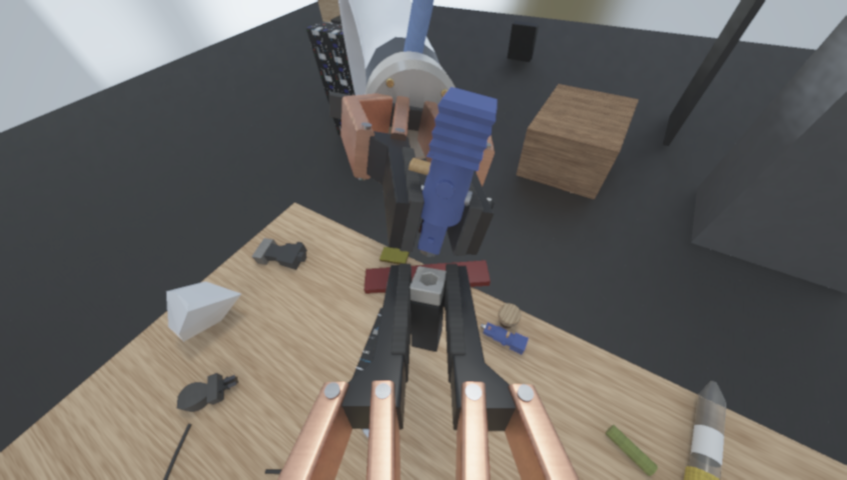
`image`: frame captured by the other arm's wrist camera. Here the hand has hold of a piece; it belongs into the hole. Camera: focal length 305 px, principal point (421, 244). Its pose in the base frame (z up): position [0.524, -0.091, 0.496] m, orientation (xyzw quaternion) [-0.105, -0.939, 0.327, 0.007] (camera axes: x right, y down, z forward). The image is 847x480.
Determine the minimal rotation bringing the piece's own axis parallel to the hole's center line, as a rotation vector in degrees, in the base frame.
[5, 10, 3]
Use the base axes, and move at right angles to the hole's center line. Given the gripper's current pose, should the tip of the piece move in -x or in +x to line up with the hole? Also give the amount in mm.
+x, 0.2 mm
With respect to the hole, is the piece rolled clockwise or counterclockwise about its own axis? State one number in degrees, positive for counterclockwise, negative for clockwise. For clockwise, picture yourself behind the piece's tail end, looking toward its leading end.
2
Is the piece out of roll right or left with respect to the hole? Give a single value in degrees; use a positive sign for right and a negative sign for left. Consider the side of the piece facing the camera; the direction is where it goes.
2
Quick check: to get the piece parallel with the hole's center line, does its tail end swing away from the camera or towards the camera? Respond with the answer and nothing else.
away
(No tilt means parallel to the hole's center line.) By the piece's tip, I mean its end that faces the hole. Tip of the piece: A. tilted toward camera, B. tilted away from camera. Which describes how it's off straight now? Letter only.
B
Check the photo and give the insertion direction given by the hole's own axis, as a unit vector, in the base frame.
[0.11, 0.25, -0.96]
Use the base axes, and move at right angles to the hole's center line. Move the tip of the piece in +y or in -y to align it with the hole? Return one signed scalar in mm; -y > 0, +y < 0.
-3.5
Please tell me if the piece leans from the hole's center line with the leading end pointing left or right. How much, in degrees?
left, 11°
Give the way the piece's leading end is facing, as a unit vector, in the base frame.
[0.29, 0.16, -0.95]
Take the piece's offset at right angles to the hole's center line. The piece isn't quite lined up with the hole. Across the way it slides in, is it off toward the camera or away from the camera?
away
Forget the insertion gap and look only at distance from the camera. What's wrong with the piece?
Too far from the camera.
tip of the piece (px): (428, 251)
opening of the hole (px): (428, 278)
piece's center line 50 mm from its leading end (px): (463, 126)
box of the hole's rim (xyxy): [419, 272, 438, 285]
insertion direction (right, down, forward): [-0.01, 0.81, 0.59]
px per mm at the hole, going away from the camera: 1.7
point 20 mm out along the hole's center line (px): (430, 239)
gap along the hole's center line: 11.2 mm
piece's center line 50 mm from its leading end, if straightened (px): (431, 120)
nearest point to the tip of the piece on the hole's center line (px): (429, 257)
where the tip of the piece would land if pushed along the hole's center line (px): (427, 272)
